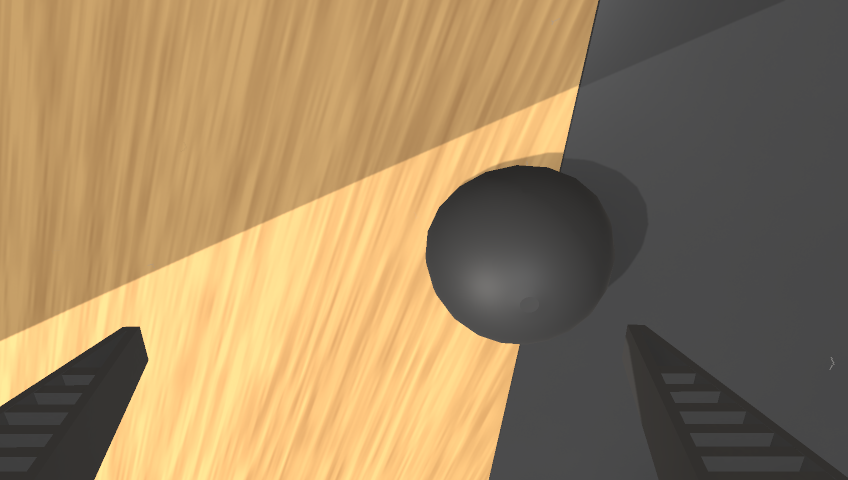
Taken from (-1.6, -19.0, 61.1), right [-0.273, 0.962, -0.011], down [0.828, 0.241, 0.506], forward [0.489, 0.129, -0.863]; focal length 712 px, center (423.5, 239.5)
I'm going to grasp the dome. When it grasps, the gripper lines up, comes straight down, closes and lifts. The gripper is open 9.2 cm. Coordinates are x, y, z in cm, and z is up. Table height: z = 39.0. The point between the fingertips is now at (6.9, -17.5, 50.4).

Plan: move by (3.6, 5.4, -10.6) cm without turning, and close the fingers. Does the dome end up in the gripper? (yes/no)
yes
